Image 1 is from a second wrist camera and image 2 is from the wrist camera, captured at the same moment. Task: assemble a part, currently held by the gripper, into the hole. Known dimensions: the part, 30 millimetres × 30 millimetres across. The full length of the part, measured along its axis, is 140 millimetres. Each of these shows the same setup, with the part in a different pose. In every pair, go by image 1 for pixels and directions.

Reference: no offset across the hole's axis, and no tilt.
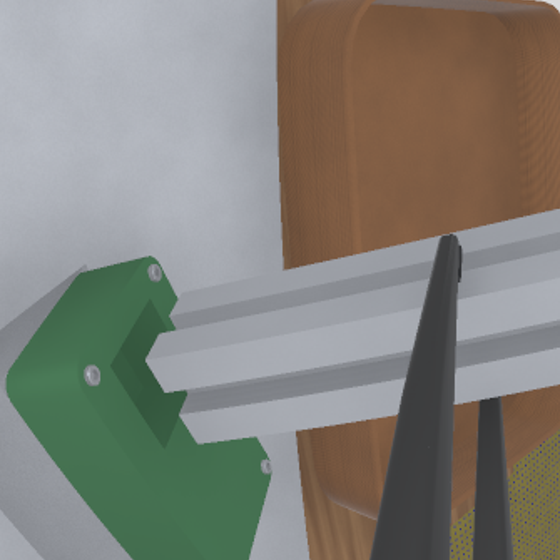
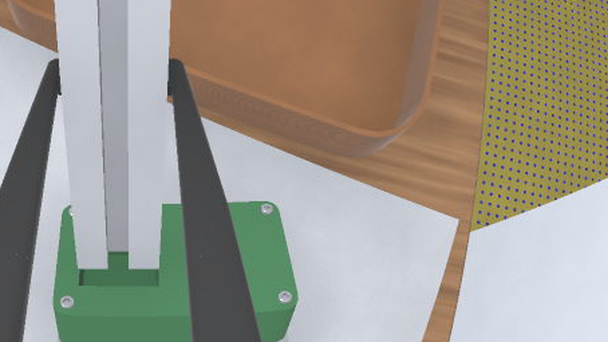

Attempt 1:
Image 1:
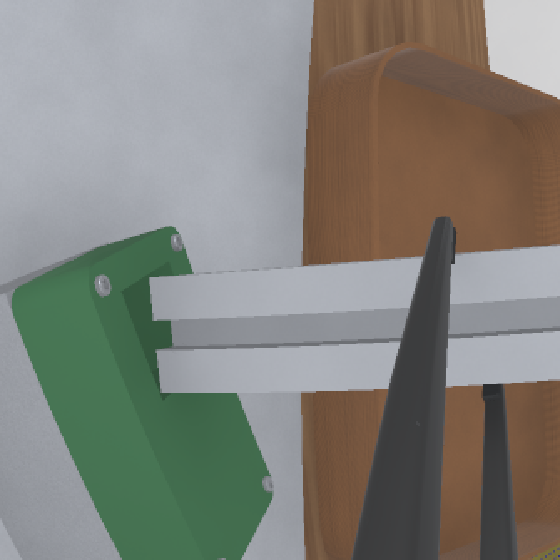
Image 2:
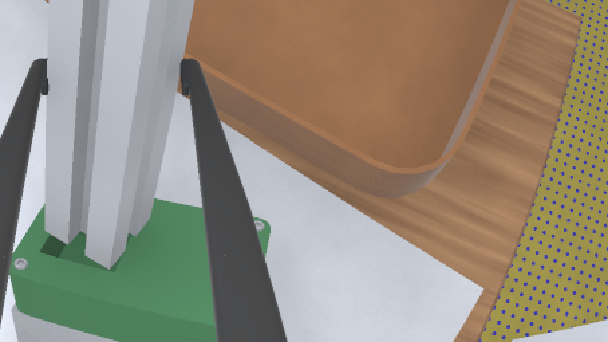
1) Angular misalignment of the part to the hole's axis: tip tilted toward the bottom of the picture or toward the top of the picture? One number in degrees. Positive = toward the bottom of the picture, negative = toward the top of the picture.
-10

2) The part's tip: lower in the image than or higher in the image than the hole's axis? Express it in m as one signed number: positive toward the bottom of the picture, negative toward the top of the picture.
0.0016

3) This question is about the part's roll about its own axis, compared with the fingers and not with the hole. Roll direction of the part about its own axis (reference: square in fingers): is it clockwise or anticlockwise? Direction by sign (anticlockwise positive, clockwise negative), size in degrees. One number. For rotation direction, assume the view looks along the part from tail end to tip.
-32

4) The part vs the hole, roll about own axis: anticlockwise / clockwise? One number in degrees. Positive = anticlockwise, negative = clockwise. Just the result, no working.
-13

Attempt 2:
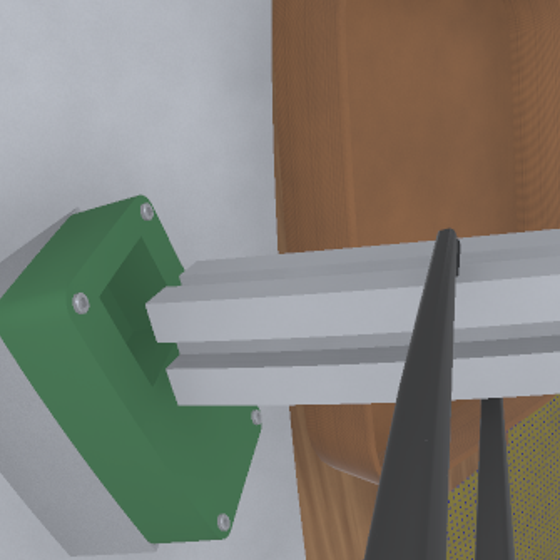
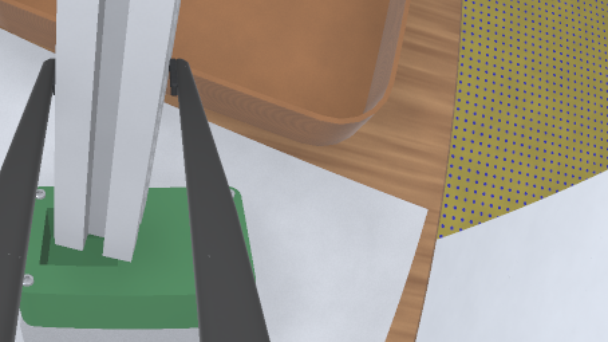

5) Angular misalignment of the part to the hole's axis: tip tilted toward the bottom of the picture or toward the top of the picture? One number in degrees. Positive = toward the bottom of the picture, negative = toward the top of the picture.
-7

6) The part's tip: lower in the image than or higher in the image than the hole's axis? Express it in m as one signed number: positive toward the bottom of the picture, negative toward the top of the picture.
0.0080

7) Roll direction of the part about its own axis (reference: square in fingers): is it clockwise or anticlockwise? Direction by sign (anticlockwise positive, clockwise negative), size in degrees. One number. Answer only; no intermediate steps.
-12

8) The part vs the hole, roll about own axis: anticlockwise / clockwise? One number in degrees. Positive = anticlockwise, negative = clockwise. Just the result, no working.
-12
